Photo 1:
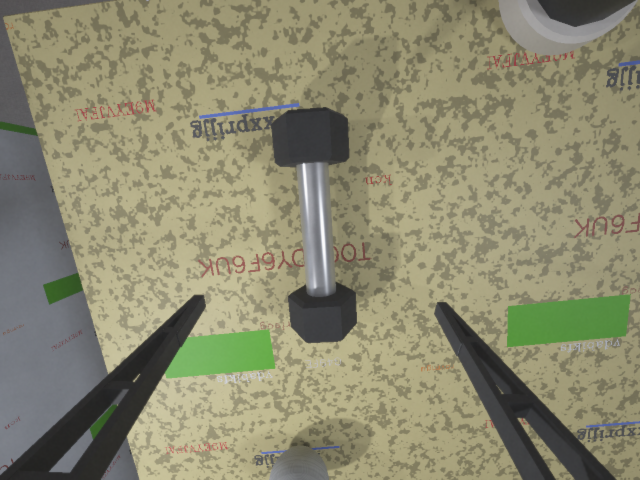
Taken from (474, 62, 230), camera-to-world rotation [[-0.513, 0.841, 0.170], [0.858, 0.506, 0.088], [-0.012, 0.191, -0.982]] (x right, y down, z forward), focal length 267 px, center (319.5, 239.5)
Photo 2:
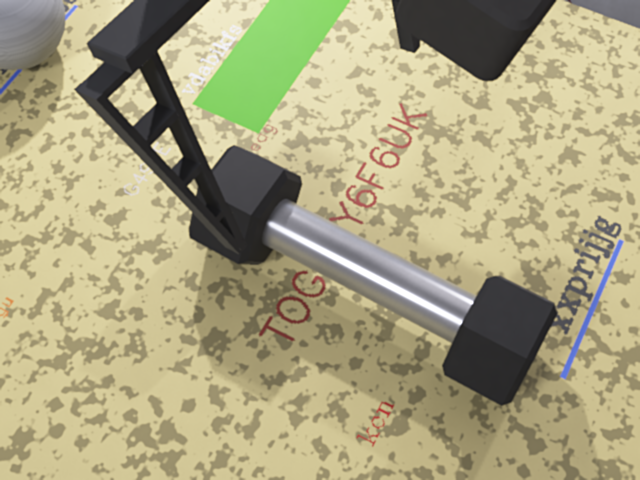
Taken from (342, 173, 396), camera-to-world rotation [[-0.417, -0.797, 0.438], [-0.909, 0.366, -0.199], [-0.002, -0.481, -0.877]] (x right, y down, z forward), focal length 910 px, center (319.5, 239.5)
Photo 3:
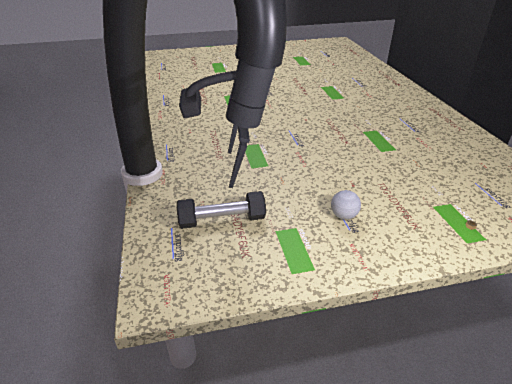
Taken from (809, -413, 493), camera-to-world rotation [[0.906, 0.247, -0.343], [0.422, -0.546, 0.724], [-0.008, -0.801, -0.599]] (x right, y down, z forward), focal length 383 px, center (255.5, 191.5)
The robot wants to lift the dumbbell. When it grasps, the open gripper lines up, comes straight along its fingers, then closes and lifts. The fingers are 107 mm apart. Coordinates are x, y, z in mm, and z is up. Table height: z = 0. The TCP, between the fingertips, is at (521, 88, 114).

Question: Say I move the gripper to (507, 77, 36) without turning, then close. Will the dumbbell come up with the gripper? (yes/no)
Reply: no

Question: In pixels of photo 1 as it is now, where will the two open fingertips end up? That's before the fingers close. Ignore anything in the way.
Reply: (245, 234) and (390, 238)

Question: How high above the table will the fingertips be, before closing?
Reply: 36 mm

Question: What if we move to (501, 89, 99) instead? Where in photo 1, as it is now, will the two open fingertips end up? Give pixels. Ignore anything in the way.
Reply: (236, 258) and (447, 264)

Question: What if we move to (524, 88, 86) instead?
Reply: (223, 285) and (411, 291)
